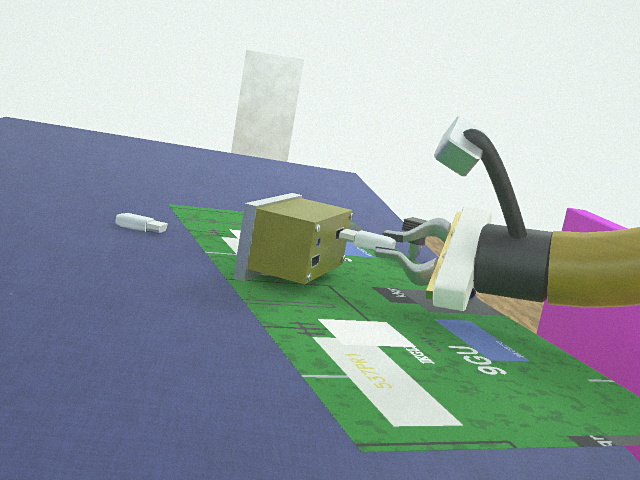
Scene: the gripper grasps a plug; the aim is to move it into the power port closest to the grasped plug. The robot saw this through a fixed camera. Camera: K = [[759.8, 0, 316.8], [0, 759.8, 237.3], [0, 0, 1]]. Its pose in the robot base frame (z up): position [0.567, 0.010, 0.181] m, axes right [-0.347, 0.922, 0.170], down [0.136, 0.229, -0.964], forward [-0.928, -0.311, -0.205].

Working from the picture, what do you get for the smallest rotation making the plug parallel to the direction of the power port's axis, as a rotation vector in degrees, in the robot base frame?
[0, 0, 0]
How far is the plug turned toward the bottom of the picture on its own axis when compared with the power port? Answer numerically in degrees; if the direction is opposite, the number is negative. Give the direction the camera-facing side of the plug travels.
2
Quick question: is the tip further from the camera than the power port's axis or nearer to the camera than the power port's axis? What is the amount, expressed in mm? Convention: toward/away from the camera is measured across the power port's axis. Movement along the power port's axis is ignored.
Unclear from this view: probably between 9 mm nearer and 5 mm further. A closer look or another angle would help.
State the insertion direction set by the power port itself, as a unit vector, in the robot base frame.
[0.00, -1.00, 0.00]
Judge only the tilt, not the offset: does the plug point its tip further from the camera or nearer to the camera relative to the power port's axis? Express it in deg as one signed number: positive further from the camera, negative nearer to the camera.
0
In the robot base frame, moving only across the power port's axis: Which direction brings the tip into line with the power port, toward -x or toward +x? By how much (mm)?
Hard to tell from this view: probably between 8 mm -x and 3 mm +x. I'd look again from closer, or from another side.
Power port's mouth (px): [339, 233]
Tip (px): [342, 234]
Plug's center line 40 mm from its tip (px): [383, 244]
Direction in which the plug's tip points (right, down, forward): [-0.92, -0.23, 0.31]
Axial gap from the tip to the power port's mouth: 3 mm
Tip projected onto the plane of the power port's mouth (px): [339, 233]
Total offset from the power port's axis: 0 mm
